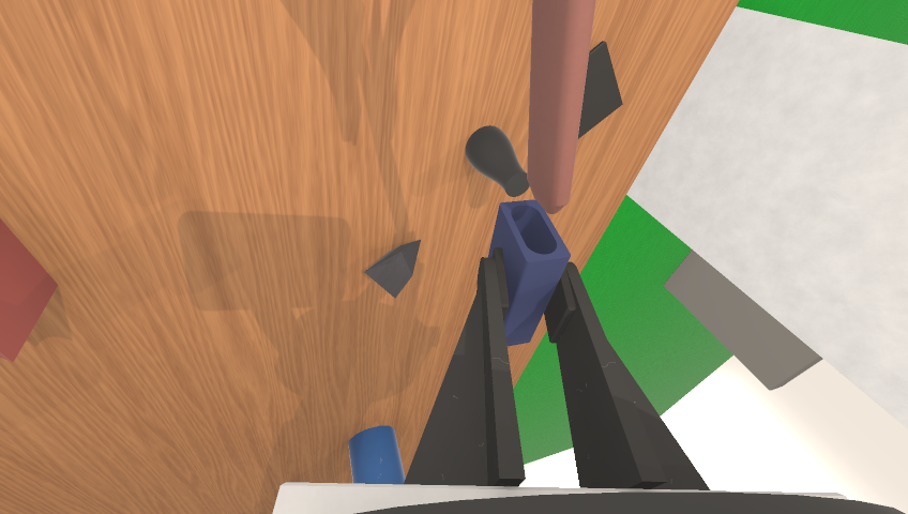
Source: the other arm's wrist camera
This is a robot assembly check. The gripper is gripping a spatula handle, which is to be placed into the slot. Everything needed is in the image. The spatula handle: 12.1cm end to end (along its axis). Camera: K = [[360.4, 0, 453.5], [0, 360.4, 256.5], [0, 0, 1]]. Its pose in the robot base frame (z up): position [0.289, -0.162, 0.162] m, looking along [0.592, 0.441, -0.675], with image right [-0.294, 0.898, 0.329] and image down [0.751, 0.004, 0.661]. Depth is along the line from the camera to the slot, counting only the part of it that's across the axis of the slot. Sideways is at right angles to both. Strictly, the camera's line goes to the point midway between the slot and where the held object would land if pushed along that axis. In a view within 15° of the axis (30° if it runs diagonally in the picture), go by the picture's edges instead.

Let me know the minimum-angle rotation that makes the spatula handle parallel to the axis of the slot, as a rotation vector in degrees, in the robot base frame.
[-3, 7, -9]
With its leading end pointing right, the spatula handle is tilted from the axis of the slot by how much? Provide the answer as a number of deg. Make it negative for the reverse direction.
12
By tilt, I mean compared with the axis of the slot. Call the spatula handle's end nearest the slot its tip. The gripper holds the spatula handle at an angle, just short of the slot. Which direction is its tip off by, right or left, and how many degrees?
Right, 12 degrees
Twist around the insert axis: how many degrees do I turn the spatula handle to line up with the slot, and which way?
4°, clockwise
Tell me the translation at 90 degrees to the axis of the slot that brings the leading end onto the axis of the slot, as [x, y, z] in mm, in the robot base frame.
[0.6, -1.9, 0.8]
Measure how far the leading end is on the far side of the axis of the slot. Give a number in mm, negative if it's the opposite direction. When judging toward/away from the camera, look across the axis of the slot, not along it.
1.9
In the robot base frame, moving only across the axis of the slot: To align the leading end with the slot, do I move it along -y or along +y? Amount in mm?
1.9 mm -y
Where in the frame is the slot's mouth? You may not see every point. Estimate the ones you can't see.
(533, 228)
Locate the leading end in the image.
(546, 203)
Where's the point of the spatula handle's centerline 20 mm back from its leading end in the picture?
(553, 114)
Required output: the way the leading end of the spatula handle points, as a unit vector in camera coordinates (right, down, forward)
[0.11, 0.72, 0.69]
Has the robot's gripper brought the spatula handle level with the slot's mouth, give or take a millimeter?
no
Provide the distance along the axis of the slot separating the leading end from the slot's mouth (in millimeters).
6.3
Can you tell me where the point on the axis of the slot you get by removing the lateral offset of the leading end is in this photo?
(540, 207)
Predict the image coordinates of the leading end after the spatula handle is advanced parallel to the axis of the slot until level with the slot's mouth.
(538, 224)
